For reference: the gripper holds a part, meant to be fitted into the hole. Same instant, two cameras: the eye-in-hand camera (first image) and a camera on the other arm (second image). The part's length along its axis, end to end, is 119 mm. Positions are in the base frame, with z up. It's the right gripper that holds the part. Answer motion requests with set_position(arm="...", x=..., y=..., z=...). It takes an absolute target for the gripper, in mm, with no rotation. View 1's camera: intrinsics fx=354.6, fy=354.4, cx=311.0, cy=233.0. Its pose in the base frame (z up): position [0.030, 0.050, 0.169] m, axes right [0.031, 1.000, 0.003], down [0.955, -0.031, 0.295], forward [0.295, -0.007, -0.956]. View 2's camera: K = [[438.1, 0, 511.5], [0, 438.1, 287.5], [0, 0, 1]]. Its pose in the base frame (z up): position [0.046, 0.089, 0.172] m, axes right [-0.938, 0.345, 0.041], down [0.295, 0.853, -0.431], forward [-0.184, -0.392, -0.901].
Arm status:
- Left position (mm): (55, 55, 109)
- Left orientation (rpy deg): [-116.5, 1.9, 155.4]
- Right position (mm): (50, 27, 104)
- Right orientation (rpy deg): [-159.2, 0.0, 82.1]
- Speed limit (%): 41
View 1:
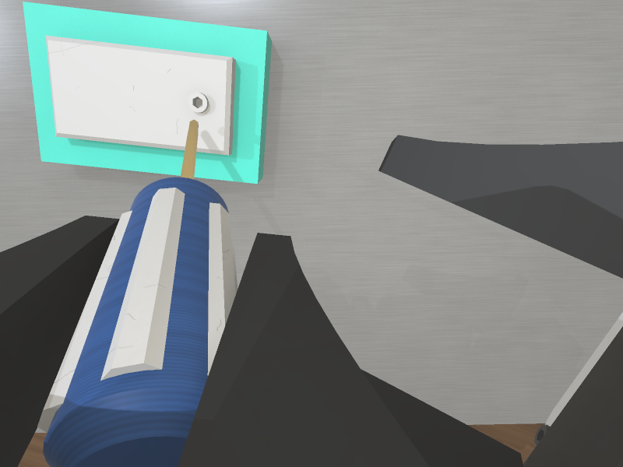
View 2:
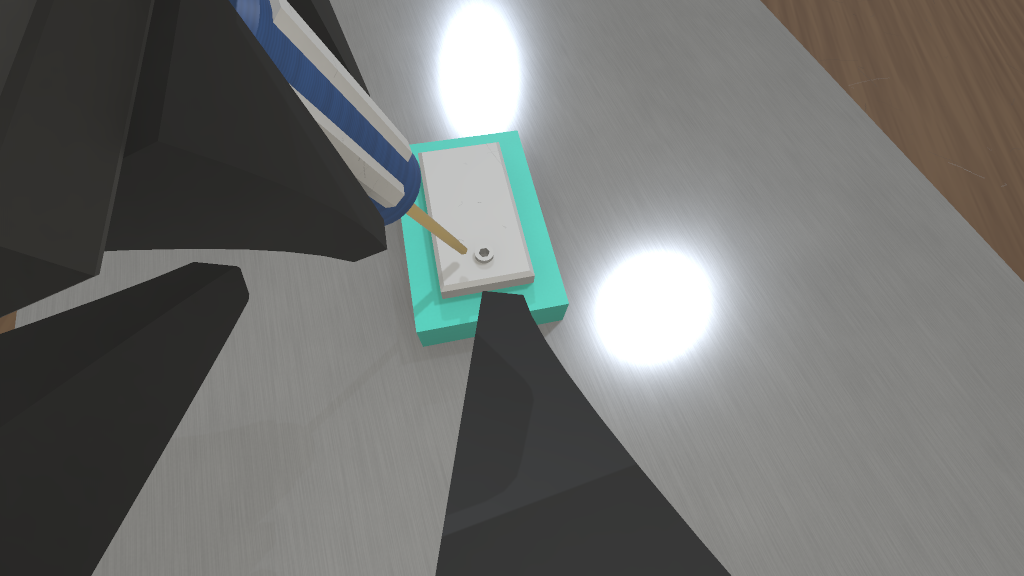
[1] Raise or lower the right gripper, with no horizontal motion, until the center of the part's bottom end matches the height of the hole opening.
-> set_position(arm="right", x=50, y=27, z=100)
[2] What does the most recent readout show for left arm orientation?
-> [-116.5, 1.9, 155.4]
